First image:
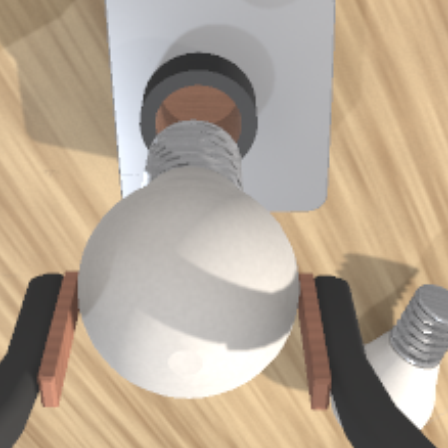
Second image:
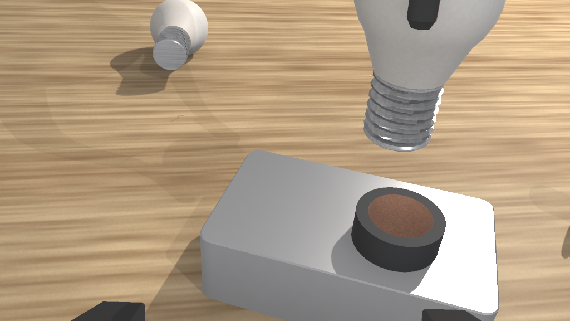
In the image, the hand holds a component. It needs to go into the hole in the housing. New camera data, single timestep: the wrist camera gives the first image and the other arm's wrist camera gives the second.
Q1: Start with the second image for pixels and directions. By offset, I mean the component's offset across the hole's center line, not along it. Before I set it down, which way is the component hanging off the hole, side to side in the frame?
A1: Left
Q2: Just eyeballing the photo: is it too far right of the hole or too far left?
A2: It's too far left.
